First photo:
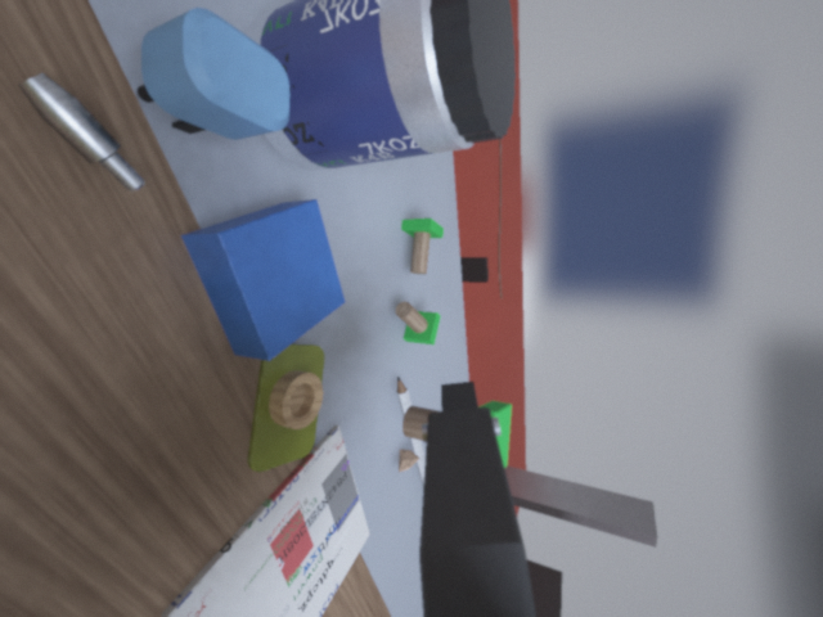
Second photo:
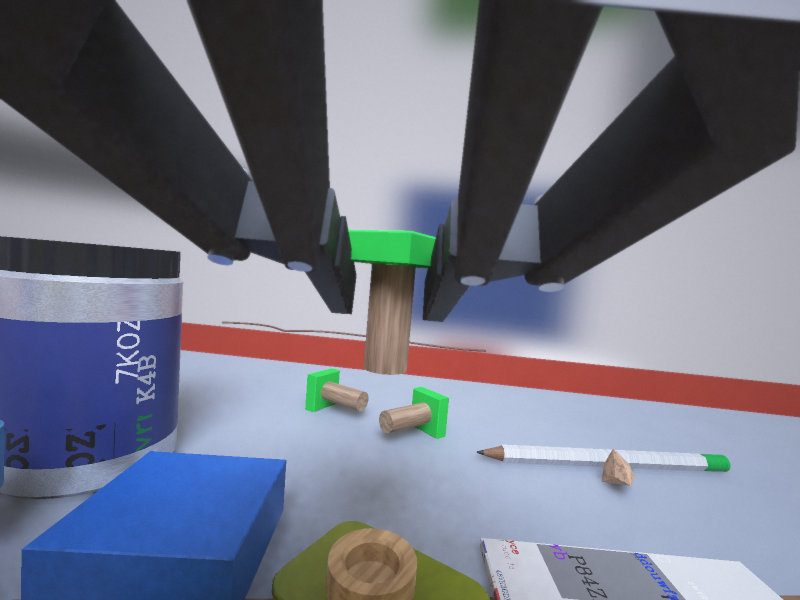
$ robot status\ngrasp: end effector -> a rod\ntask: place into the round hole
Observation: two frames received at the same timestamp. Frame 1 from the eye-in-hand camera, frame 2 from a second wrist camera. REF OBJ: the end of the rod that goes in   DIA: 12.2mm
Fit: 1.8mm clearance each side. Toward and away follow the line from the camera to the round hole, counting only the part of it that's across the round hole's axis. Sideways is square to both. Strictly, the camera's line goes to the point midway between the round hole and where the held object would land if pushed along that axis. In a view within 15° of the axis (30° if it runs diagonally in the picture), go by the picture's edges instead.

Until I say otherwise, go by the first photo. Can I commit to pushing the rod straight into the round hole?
Yes. It's lined up and straight, so guide it straight in.

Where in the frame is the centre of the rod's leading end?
(409, 421)

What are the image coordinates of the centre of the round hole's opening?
(304, 400)

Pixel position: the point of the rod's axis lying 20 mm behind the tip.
(456, 431)

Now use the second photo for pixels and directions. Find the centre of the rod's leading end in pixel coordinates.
(385, 368)

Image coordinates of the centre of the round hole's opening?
(372, 557)

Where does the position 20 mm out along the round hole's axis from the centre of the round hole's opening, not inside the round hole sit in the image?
(378, 492)

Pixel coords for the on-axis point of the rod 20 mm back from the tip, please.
(391, 298)

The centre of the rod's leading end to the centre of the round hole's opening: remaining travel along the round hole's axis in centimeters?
5.6 cm

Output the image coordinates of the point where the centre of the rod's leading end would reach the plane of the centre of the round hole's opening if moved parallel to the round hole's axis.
(369, 555)

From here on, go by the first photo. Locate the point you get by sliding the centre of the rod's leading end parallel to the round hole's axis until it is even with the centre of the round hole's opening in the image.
(304, 398)
